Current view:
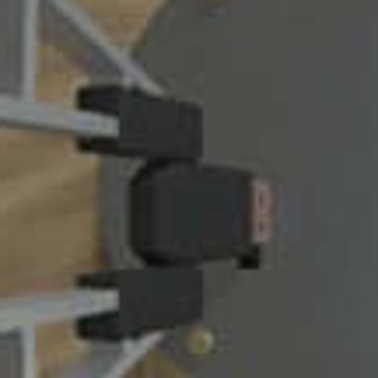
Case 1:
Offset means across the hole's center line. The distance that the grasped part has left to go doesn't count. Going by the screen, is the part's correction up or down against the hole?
The correction is down on the screen.
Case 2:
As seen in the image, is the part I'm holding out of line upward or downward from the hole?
upward
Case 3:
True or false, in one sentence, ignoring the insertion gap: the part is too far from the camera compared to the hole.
False, it is not too far from the camera.
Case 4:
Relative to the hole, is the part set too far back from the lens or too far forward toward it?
Too far forward toward the lens, 1.8 mm.
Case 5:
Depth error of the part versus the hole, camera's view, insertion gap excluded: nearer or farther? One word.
nearer
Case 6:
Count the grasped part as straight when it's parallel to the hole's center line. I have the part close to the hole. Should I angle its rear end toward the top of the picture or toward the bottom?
Top
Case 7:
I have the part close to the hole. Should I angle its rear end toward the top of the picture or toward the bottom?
Top
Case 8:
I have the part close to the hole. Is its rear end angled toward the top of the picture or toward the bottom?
Bottom
